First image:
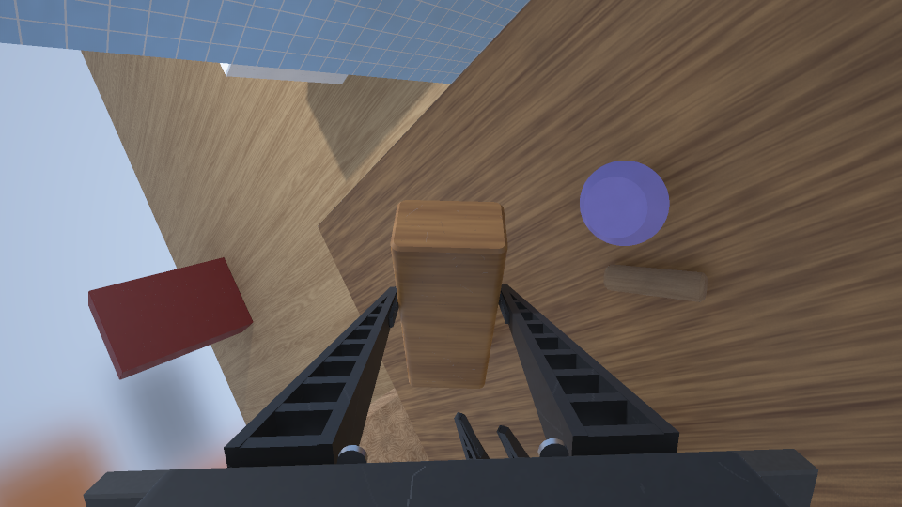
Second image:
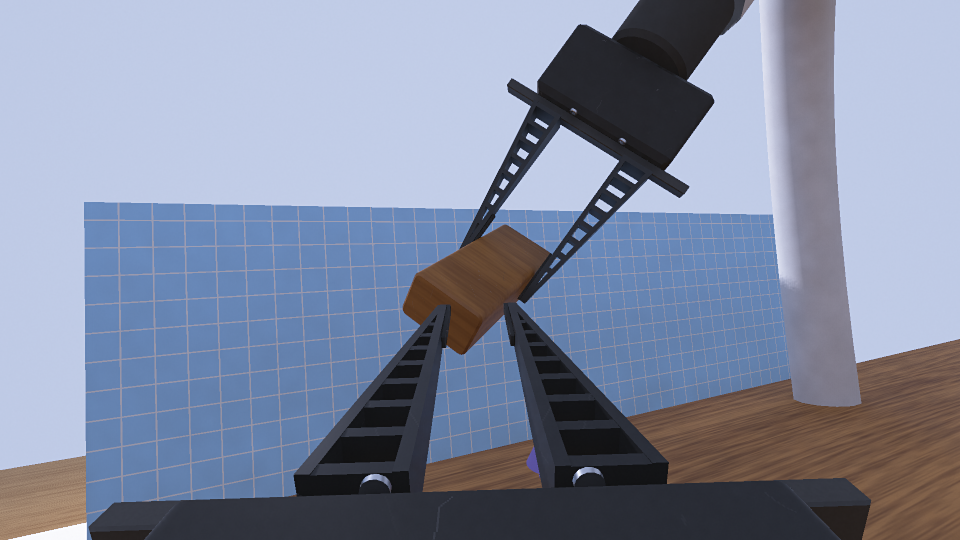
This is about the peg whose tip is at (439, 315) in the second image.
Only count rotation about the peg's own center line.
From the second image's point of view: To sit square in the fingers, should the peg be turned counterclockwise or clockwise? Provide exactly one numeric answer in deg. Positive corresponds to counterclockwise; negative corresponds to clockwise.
-3
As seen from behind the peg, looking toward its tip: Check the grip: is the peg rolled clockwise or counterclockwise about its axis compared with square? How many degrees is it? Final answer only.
clockwise, 3°
